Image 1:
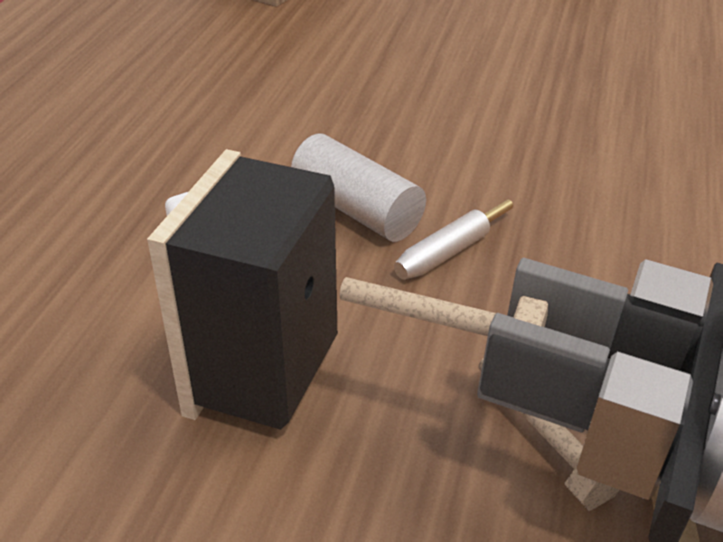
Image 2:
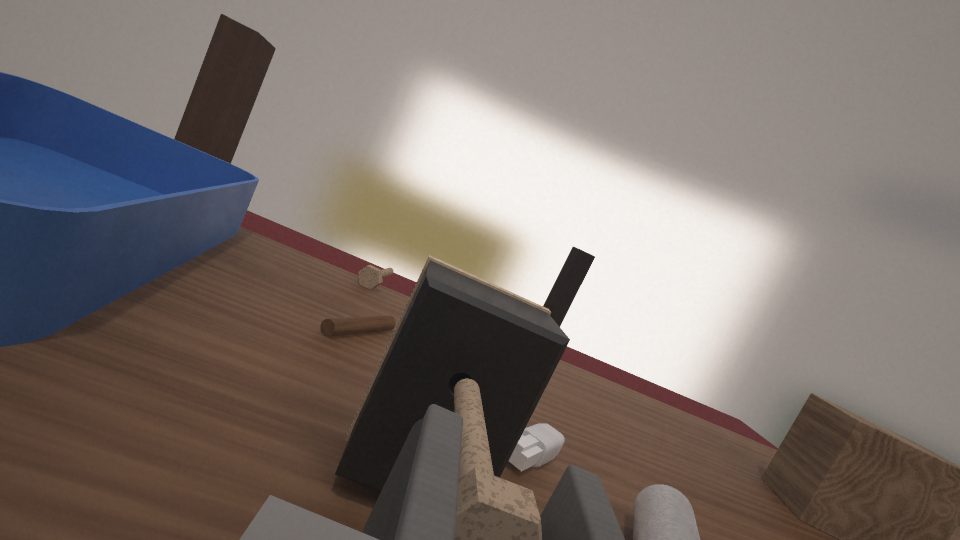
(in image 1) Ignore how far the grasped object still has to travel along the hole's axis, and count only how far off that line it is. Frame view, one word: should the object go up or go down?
down
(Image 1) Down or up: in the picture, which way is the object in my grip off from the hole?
up
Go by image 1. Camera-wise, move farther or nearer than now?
Farther
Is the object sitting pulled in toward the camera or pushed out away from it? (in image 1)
Pulled in toward the camera, 2.4 mm.
